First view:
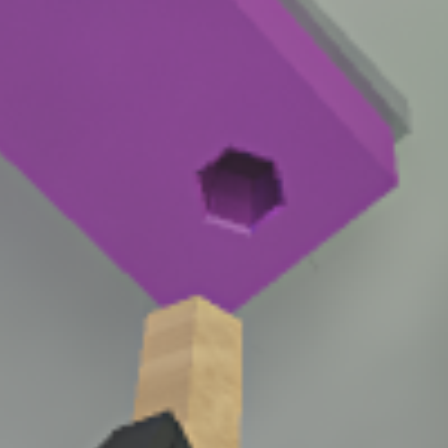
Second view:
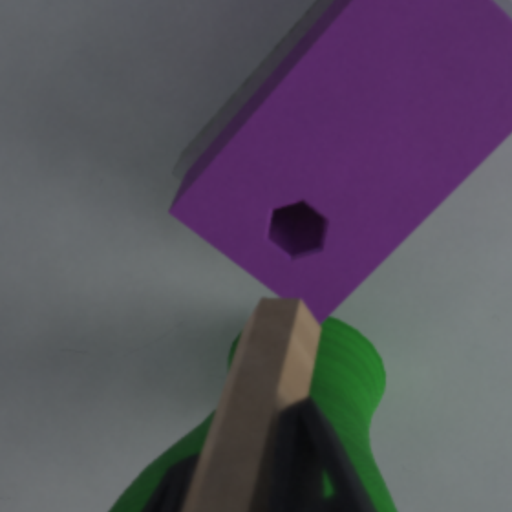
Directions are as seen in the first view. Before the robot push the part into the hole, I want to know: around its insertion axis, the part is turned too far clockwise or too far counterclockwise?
Too far clockwise

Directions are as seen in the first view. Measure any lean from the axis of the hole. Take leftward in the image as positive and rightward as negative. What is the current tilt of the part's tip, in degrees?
3°

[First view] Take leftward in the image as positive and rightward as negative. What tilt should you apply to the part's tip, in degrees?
-3°

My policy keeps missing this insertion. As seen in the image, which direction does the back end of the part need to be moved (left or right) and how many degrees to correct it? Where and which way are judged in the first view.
Left, 3 degrees

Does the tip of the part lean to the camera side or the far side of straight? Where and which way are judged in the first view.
It leans to the camera side, by 5°.

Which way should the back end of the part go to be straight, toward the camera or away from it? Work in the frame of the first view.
Toward the camera, by 5°.

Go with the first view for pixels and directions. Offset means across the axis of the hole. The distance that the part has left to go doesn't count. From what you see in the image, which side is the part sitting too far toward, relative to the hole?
The left

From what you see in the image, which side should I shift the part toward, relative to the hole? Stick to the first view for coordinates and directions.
The right
